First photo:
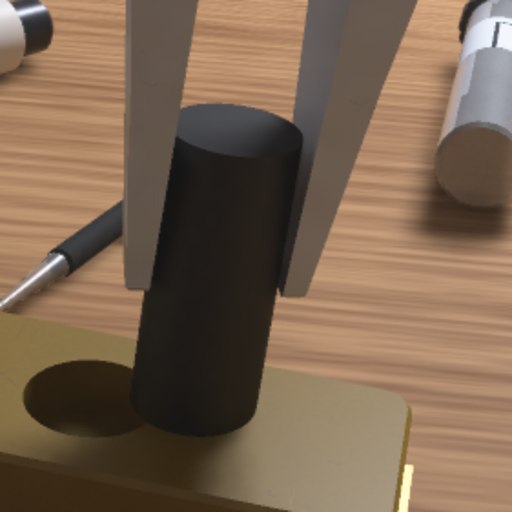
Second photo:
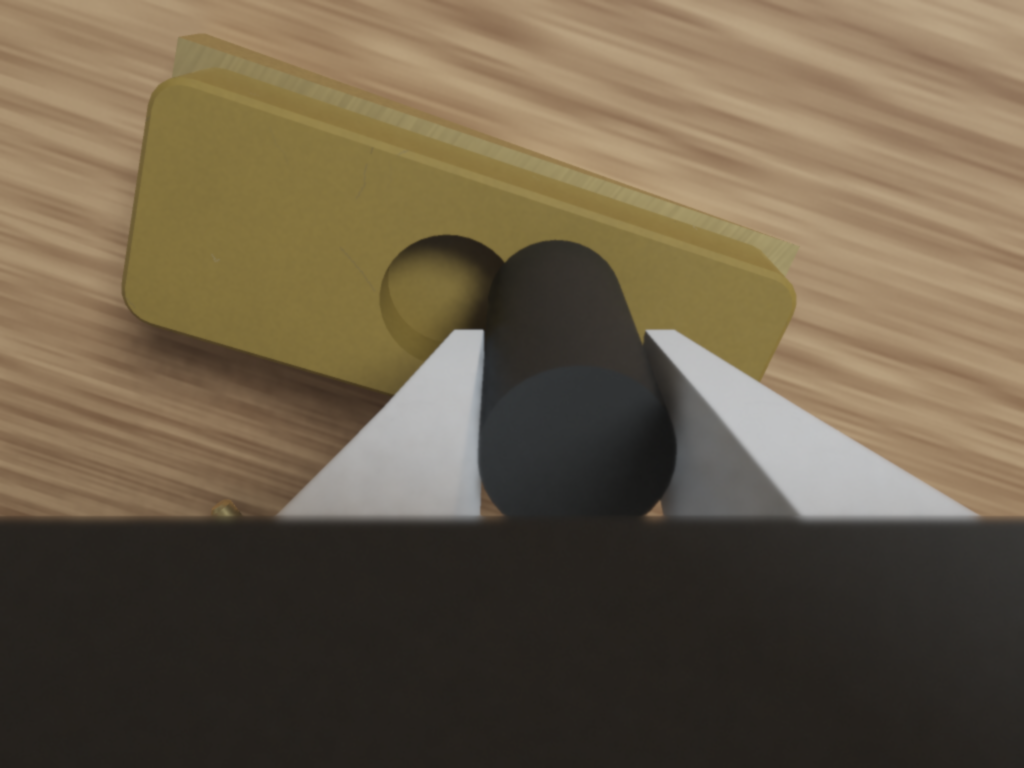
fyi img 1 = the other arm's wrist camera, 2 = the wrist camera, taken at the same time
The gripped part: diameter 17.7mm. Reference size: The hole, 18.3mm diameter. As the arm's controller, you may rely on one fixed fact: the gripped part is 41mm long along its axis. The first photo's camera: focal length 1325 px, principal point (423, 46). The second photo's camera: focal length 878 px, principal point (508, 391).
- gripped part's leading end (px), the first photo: (193, 398)
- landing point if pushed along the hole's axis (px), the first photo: (193, 400)
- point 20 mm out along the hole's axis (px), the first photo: (108, 267)
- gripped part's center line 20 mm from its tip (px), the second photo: (563, 365)
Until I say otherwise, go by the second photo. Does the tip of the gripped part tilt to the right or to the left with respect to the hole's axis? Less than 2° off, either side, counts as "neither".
neither
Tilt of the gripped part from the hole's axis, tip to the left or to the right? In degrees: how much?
0°
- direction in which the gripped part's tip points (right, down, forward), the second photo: [0.00, -0.42, 0.91]
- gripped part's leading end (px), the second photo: (554, 306)
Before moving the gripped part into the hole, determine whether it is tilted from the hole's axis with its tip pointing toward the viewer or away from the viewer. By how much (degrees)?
0°
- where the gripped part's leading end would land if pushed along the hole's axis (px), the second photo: (554, 305)
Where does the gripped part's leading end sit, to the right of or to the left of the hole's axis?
right
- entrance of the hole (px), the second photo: (449, 303)
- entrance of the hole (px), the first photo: (92, 397)
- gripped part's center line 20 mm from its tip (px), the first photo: (214, 271)
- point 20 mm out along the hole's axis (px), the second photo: (437, 363)
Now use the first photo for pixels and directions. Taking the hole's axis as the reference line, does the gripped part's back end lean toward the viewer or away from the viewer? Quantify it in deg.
0°
